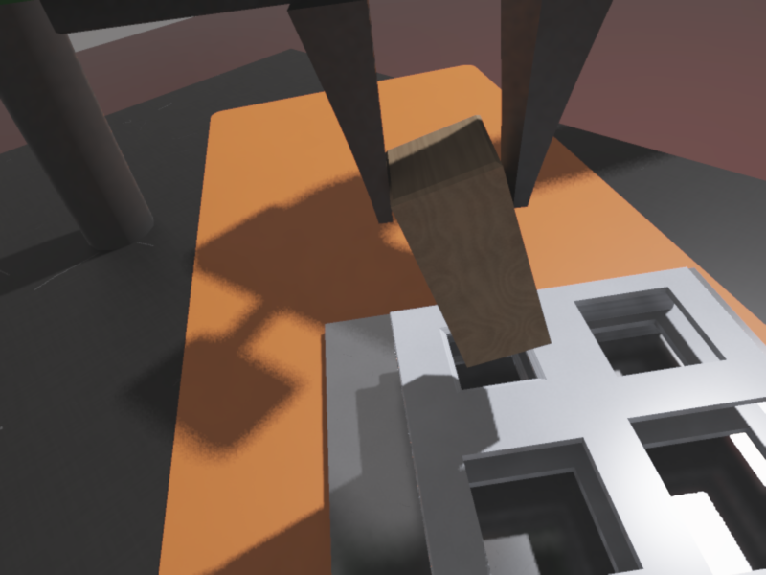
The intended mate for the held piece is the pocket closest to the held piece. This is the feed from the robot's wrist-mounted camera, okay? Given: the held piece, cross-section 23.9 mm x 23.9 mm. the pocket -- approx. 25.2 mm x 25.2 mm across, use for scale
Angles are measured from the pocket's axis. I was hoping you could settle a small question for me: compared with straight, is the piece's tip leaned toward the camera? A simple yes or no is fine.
No
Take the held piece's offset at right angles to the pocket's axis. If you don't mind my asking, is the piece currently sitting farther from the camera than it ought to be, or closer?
closer
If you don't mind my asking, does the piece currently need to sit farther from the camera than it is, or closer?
farther
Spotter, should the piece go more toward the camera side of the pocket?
No
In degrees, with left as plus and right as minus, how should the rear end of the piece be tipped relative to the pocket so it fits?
-16°
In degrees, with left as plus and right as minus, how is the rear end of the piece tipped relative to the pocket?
+16°
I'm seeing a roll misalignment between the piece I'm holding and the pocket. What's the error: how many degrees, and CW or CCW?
4° CW
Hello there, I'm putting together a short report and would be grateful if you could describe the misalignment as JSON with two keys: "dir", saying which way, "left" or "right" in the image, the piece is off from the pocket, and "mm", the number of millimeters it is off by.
{"dir": "right", "mm": 2.8}
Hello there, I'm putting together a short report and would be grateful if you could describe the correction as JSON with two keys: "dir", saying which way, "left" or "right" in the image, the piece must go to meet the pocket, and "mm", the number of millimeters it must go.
{"dir": "left", "mm": 2.8}
